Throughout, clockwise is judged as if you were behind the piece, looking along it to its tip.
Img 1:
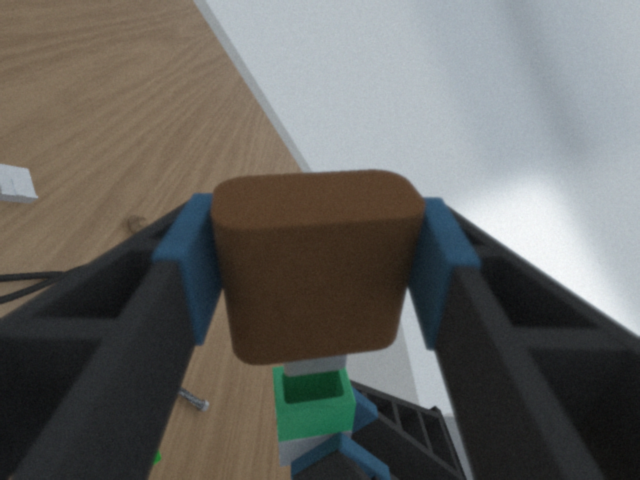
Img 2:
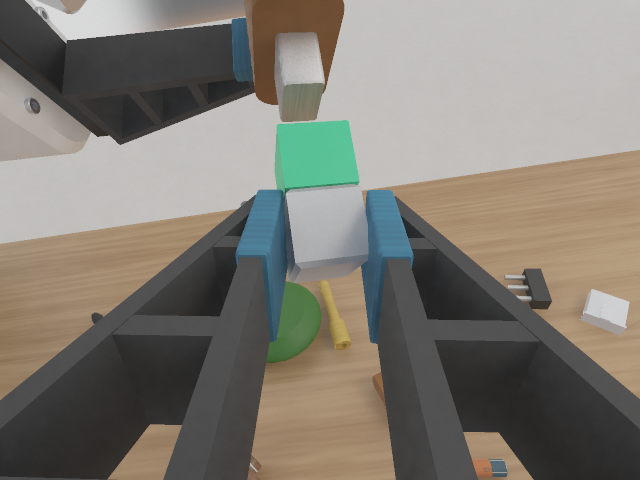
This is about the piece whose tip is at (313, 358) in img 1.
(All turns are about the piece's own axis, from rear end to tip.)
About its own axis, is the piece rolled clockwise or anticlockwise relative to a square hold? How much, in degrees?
11 degrees anticlockwise
